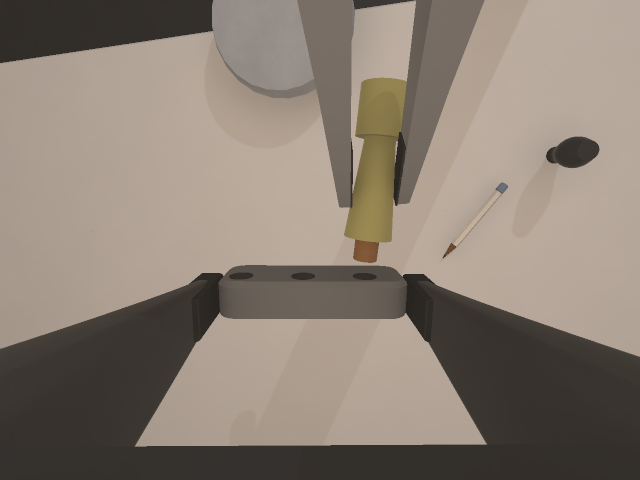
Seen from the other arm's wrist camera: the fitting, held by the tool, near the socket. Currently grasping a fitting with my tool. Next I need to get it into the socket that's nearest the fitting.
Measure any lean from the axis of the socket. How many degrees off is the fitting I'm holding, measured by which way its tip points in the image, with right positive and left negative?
-5°
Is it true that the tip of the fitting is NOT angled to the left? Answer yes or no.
no
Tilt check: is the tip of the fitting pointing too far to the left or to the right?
left
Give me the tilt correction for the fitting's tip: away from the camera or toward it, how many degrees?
Away from the camera, 2°
